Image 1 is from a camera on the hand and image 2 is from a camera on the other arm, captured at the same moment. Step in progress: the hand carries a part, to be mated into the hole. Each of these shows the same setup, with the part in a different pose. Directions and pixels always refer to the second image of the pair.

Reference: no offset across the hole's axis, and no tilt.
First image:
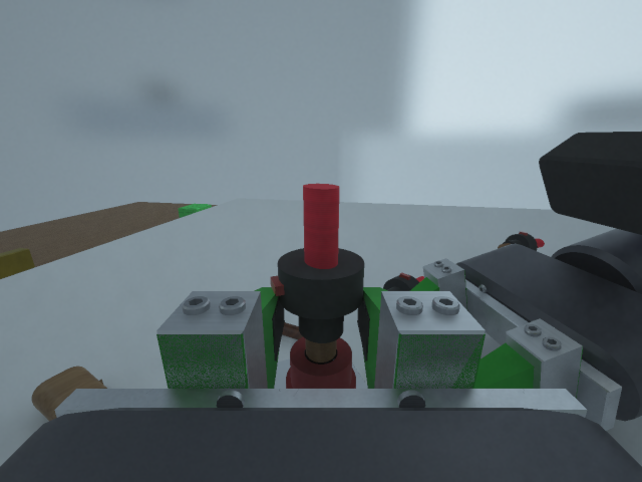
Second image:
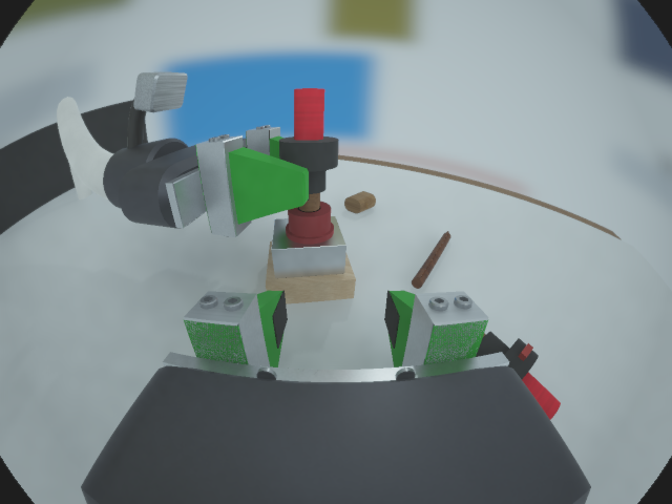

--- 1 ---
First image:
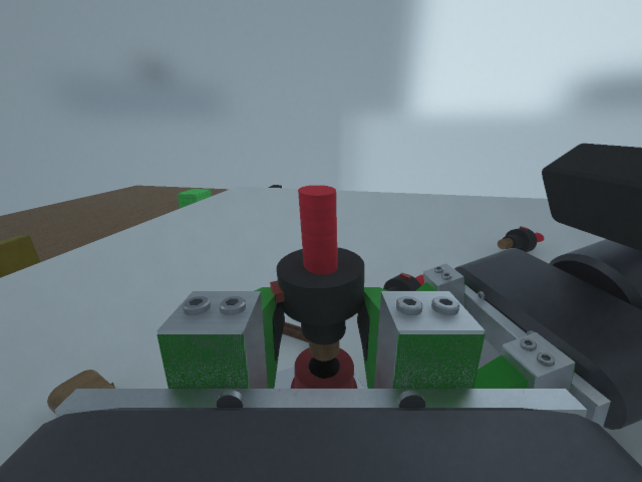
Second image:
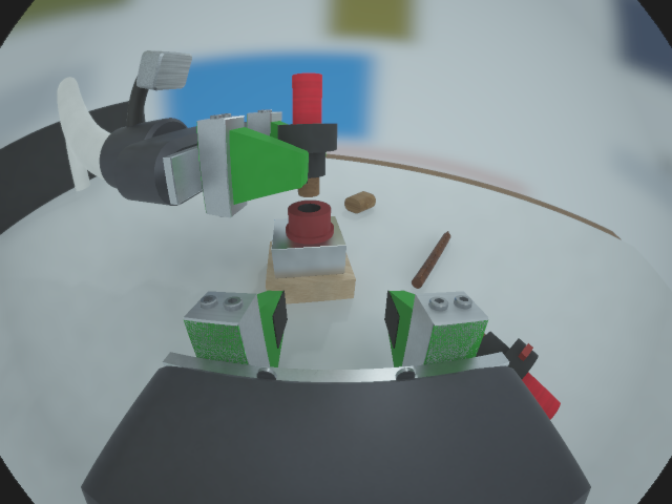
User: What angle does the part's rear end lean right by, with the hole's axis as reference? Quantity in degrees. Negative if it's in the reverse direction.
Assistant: -1
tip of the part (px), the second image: (309, 194)
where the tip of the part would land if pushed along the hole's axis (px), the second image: (309, 207)
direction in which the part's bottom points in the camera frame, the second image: [-0.01, 0.86, 0.51]

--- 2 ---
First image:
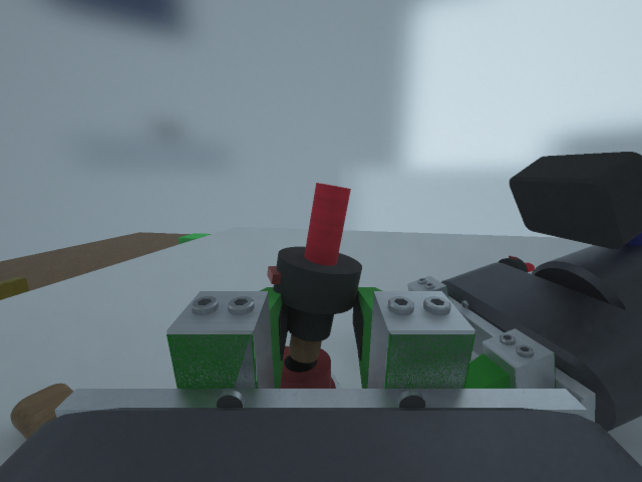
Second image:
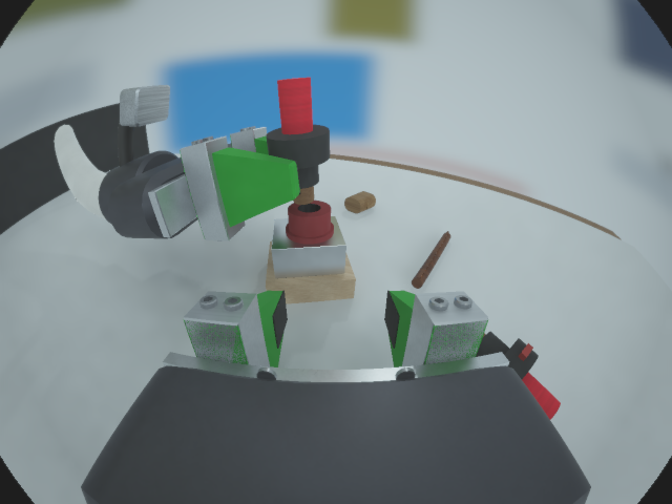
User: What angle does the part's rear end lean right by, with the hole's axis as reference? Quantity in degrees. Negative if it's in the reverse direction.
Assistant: -4
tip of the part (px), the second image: (303, 199)
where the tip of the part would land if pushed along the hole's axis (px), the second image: (303, 208)
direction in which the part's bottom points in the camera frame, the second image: [0.01, 0.73, 0.68]
